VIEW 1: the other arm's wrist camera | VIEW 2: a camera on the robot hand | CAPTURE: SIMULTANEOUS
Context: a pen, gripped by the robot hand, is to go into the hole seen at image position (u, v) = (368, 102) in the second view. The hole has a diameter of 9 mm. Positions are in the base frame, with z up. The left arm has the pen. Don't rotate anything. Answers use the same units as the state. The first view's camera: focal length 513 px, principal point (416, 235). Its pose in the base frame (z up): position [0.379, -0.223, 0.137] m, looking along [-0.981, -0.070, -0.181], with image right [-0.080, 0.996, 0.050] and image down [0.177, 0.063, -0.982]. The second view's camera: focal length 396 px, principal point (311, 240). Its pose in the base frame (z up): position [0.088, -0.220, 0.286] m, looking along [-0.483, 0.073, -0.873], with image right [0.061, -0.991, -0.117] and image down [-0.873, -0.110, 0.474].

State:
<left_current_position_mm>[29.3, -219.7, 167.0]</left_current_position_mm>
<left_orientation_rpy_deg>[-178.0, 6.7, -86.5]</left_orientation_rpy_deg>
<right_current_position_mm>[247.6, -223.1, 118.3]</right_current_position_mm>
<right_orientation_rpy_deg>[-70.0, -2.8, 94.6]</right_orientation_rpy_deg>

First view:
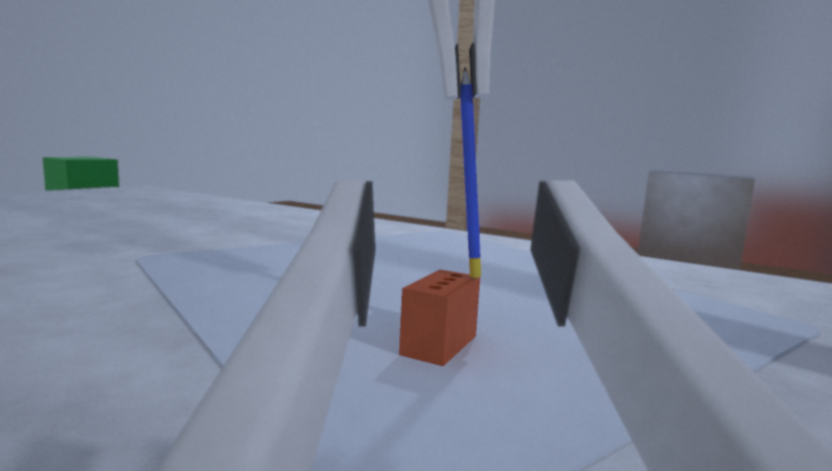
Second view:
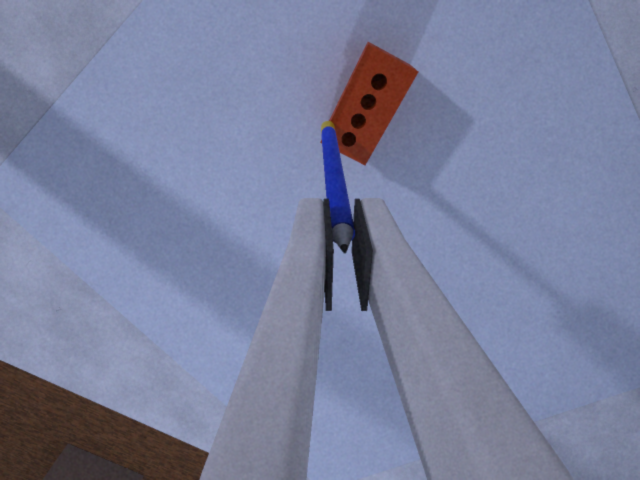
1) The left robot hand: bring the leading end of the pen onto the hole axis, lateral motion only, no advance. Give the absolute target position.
[45.2, -241.9, 167.0]
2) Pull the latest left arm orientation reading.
[-178.0, 6.7, -86.5]
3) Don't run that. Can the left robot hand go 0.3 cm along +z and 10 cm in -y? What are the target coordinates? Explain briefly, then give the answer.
Now at [29.3, -219.7, 167.0]
Move by [0.0, -100.0, 3.0]
x: 29.3 + 0.0 = 29.3
y: -219.7 - 100.0 = -319.7
z: 167.0 + 3.0 = 170.0
=> [29.3, -319.7, 170.0]
